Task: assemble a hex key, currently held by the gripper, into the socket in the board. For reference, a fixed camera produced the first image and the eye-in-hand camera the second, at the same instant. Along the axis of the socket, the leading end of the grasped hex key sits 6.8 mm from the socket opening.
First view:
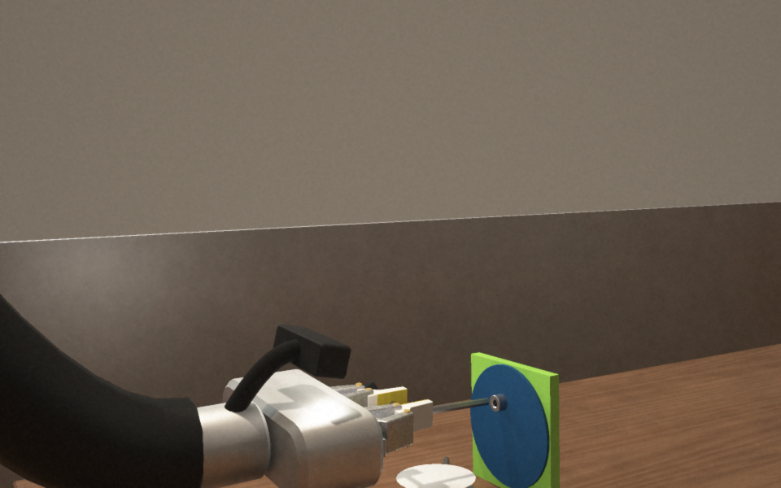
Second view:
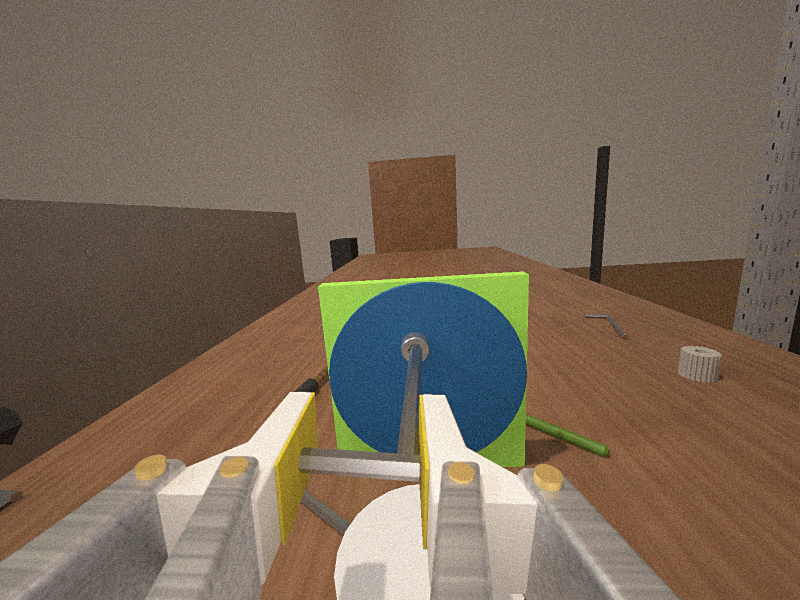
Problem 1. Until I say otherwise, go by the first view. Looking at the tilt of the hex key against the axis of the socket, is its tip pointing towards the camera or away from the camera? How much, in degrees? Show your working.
Tip at (487, 401)
30 mm back along its center line: (455, 406)
If it were straight, that would be at (456, 407)
The difference has a component of 0.8 px away from the camera
At about 0.71 px/mm, that's 0.8 / 0.71 = 1.1 mm
Its rear end leans asin(1.1 / 30) = 2° that way, so its tip points towards the camera
Answer: 2° towards
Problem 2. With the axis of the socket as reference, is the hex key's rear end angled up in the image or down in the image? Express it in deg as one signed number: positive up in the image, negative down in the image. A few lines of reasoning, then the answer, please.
Tip at (487, 401)
30 mm back along its center line: (455, 406)
If it were straight, that would be at (456, 407)
The difference has a component of 0.9 px up in the image
At about 1.33 px/mm, that's 0.9 / 1.33 = 0.7 mm
Its rear end leans asin(0.7 / 30) = 1° that way, so its tip points down in the image
Answer: 1
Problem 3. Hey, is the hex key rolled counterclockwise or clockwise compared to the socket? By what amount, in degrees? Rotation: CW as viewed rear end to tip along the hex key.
4° clockwise
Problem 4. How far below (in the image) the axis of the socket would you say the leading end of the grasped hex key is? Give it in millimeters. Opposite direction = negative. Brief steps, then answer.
Tip at (487, 401), socket at (494, 403)
Gap along the axis ≈ 6.8 mm
Pushed straight in, it lands at (494, 399)
Its miss has a component of 3.5 px up in the image
Scale that way ≈ 1.29 px/mm
Offset = 3.5 / 1.29 = 2.7 mm
Answer: -2.7
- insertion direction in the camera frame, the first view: [0.86, -0.06, 0.50]
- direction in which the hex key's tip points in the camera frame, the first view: [0.88, -0.05, 0.47]
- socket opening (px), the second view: (415, 351)
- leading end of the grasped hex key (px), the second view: (416, 350)
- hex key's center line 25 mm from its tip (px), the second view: (414, 376)
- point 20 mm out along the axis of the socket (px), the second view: (415, 370)
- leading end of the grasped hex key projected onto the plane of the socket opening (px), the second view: (415, 344)
